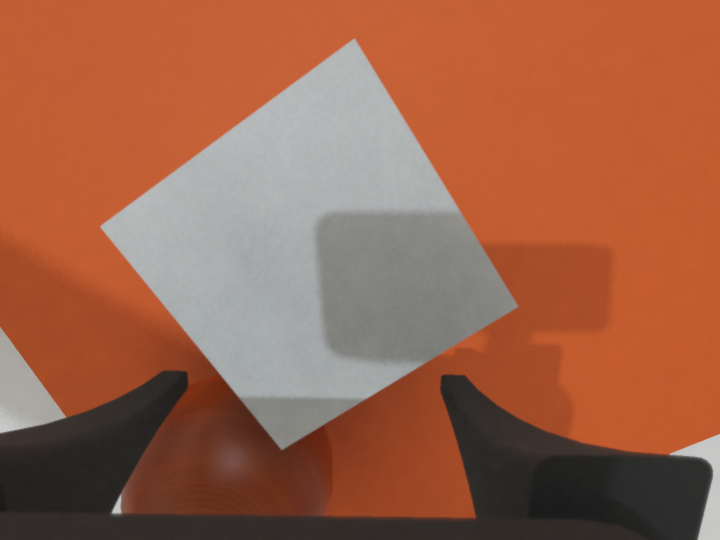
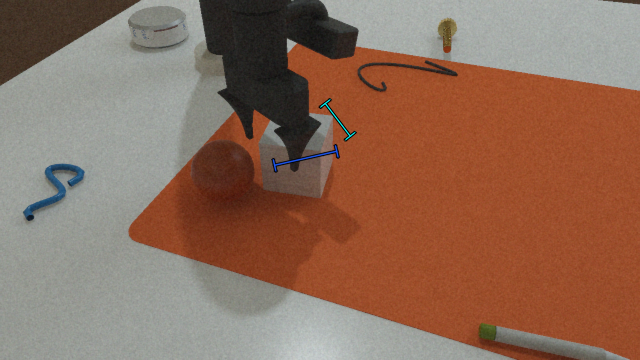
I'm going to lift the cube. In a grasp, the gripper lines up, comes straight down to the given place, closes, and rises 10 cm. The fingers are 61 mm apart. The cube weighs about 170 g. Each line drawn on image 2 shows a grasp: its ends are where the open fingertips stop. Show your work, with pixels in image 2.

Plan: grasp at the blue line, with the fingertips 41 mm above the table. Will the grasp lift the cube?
Open fingertips: (274, 165) and (336, 151)
Way in: clear.
The fingers overlap it by 17 mm from their tips.
They meet a corner or a slope.
That's too steep for friction to hold.
Answer: No.
